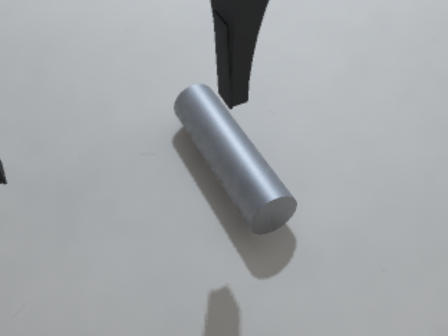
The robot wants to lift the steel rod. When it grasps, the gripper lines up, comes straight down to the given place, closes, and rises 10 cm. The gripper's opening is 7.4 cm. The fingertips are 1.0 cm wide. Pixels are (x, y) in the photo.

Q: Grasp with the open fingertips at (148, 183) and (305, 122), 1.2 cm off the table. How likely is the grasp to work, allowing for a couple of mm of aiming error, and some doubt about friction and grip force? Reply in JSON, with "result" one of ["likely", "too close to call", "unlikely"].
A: {"result": "too close to call"}
